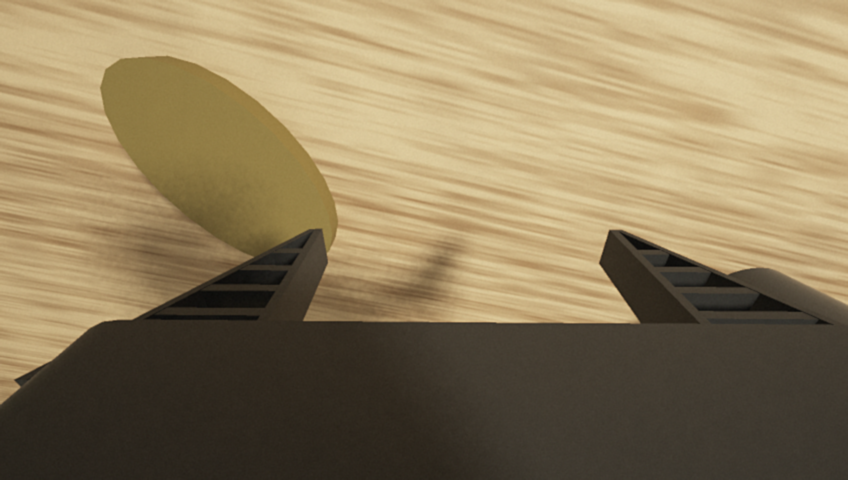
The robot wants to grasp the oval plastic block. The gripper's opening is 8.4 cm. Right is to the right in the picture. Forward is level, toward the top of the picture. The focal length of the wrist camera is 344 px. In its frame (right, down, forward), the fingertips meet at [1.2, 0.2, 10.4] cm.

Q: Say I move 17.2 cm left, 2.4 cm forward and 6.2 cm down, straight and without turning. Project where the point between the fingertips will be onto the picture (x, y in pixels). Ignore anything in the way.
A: [55, 118]

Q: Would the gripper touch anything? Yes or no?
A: Yes
